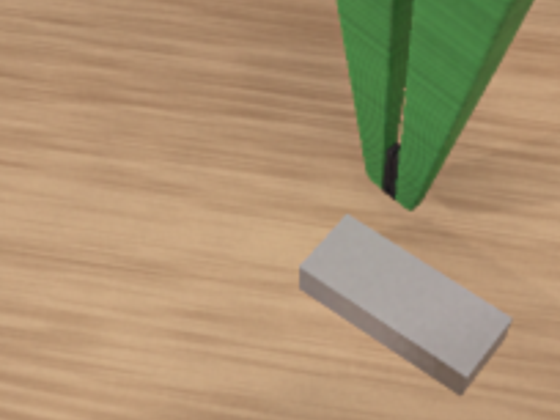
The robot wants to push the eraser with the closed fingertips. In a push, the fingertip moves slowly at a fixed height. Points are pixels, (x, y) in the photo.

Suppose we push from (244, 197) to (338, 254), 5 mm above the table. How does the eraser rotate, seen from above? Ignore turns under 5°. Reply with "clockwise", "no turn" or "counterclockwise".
no turn
